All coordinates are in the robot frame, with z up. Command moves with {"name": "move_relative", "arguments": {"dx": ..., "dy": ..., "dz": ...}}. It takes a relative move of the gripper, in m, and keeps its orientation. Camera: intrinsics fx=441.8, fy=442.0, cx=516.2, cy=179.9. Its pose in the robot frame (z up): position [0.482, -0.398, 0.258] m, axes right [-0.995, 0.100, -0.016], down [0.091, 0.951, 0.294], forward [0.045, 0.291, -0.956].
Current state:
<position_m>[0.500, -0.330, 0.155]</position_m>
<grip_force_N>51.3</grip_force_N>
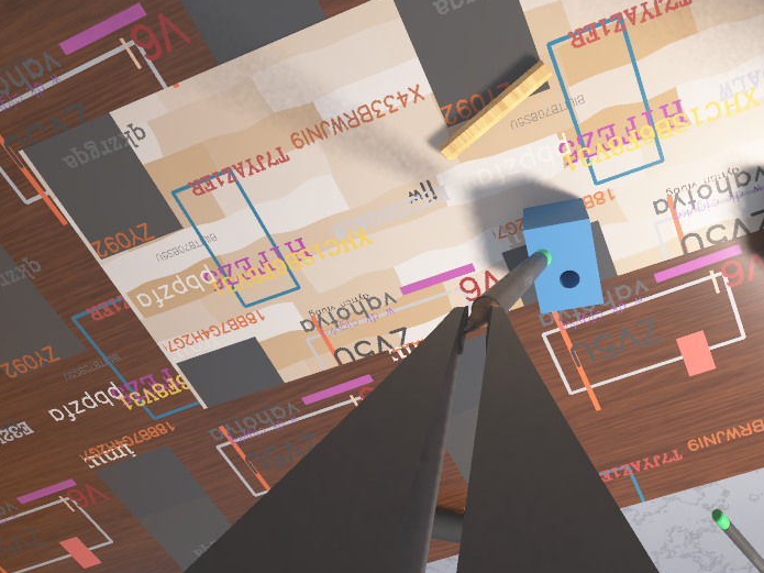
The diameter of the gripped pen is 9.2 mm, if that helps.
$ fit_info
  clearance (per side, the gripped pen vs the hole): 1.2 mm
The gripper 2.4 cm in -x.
{"name": "move_relative", "arguments": {"dx": -0.024, "dy": 0.000, "dz": 0.000}}
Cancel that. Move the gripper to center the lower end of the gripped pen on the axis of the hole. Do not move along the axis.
{"name": "move_relative", "arguments": {"dx": -0.014, "dy": 0.026, "dz": 0.000}}
